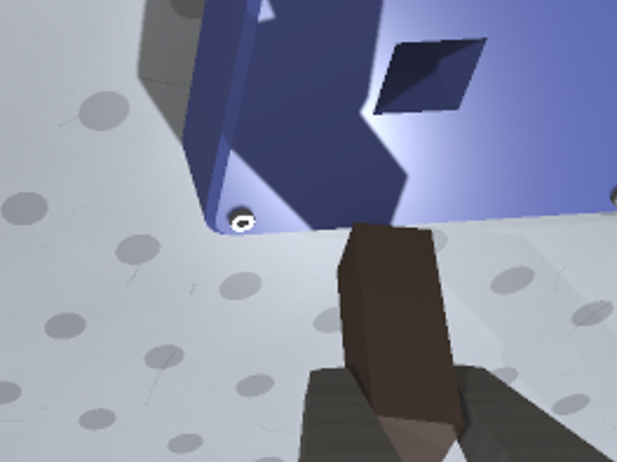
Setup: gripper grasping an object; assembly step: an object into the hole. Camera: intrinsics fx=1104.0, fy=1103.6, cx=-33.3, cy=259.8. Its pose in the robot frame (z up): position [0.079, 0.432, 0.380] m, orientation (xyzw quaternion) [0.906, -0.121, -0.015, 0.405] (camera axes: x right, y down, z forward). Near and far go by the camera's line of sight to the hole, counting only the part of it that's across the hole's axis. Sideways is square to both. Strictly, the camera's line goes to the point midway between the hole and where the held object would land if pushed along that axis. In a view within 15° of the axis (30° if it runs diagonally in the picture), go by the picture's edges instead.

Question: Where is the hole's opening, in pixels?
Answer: (428, 77)
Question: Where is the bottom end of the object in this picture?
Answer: (382, 250)
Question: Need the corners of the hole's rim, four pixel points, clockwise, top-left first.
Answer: (396, 43), (487, 37), (458, 109), (372, 114)
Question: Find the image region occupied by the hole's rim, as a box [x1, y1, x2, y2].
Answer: [372, 37, 487, 114]
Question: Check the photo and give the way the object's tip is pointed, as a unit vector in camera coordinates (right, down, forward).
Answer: [0.15, -0.75, 0.64]
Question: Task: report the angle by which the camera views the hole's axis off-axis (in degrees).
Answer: 46°
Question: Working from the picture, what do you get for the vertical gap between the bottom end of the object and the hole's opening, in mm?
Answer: 5.0 mm
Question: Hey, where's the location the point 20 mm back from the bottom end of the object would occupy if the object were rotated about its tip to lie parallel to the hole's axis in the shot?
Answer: (426, 349)
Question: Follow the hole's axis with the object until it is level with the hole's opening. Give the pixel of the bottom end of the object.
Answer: (372, 228)
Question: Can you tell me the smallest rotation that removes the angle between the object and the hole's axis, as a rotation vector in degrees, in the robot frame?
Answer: [1, 13, 0]
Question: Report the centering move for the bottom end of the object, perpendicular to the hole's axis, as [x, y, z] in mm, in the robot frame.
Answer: [6.7, 30.1, 0.0]
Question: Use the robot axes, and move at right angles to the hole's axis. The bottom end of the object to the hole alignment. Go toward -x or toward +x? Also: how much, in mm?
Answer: +x, 6.7 mm
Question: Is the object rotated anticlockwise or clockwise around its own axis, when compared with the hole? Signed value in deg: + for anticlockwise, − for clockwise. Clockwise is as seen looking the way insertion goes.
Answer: 0
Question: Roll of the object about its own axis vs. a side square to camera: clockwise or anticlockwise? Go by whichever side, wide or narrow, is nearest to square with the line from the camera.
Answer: clockwise
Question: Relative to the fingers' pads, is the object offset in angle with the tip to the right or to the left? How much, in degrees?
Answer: right, 10°
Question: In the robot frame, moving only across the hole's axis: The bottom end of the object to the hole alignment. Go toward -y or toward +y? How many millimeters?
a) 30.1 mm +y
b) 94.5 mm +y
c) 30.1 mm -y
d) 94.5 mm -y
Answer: a
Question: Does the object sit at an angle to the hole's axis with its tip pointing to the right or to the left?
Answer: right
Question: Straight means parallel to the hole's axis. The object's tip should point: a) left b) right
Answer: a
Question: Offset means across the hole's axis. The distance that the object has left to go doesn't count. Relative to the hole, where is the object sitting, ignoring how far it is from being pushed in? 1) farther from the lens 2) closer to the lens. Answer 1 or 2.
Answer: 1
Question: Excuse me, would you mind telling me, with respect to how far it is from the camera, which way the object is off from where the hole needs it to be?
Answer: Too far from the camera
